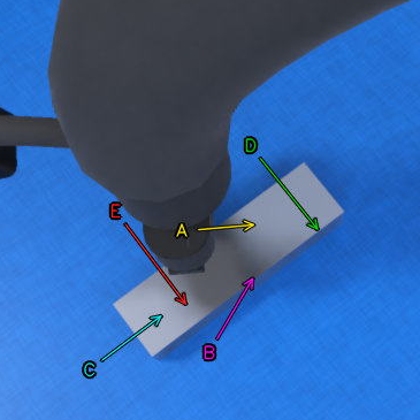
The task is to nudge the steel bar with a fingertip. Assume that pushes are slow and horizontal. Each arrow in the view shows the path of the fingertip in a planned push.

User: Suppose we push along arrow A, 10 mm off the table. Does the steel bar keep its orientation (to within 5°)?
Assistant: No
